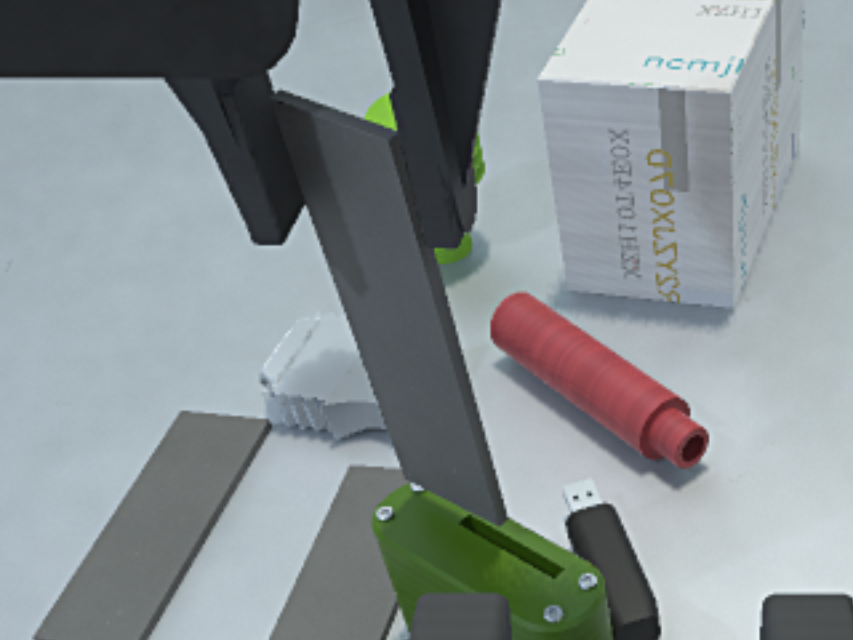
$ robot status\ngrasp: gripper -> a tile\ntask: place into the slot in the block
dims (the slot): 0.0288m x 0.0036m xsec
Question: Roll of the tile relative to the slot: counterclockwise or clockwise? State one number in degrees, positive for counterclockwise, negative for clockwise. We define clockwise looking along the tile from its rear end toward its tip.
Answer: 2

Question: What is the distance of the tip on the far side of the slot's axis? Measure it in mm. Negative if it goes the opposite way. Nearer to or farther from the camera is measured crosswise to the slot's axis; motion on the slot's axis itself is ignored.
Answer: 12.8

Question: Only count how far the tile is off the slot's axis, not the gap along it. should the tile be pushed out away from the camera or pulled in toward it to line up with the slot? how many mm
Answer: pulled in toward the camera, 12.8 mm

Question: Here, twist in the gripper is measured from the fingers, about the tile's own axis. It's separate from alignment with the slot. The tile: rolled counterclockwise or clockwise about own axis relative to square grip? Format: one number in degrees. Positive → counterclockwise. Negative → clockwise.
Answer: -28

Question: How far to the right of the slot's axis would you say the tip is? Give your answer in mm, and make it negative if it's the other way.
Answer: -9.1

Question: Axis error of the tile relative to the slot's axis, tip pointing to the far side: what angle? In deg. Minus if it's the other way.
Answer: 1

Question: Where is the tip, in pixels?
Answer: (455, 498)

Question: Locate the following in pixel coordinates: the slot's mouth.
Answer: (510, 545)

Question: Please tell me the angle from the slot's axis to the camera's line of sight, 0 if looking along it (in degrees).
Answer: 45°

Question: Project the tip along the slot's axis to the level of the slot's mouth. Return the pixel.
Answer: (460, 515)

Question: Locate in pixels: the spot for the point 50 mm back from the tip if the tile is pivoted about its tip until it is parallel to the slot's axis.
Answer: (403, 303)
